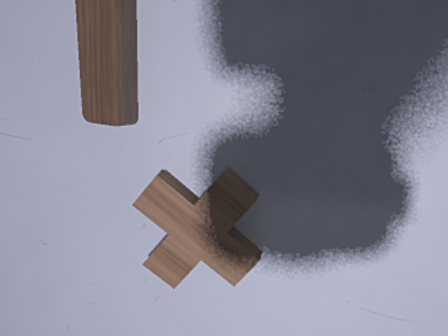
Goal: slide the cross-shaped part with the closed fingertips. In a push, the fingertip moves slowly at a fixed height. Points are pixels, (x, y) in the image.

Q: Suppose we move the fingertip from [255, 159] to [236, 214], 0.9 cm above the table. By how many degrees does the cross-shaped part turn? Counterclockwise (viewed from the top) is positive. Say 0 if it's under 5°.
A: -12
